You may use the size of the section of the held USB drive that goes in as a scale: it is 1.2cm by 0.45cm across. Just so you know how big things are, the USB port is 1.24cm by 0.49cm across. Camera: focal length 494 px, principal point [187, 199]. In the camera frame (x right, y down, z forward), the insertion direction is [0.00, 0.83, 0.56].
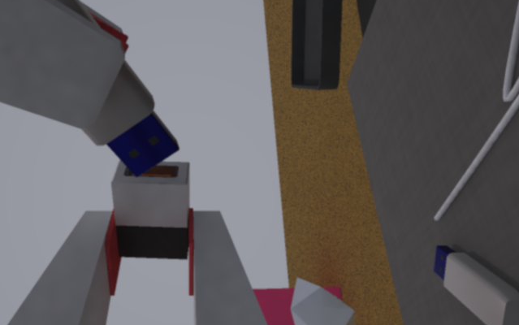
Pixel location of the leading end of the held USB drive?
[157, 159]
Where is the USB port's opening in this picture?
[151, 171]
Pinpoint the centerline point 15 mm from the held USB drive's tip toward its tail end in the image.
[117, 111]
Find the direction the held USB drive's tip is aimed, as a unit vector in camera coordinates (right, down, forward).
[0.53, 0.62, 0.58]
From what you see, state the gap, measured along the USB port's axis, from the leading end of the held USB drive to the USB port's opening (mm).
7 mm
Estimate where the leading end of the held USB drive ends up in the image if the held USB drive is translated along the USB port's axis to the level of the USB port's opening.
[158, 183]
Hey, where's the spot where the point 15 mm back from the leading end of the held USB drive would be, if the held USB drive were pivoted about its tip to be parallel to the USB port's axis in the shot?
[154, 97]
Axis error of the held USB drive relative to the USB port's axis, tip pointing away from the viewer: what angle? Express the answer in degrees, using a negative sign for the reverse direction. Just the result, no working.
7
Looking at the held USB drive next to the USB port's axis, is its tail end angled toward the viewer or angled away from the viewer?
Toward
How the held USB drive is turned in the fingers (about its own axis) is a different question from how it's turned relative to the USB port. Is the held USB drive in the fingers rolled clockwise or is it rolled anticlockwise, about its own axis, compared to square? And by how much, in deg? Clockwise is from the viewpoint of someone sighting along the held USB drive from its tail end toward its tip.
Clockwise, 3 degrees
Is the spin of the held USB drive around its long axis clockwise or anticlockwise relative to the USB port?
Anticlockwise
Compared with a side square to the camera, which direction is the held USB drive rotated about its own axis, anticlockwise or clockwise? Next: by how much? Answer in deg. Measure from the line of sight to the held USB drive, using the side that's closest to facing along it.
Clockwise, 14 degrees
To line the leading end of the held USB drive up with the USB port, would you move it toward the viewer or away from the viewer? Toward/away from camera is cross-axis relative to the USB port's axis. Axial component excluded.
Away
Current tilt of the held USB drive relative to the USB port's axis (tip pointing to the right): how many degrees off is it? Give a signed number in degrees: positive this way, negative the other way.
32
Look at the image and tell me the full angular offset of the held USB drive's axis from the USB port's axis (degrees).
33 degrees
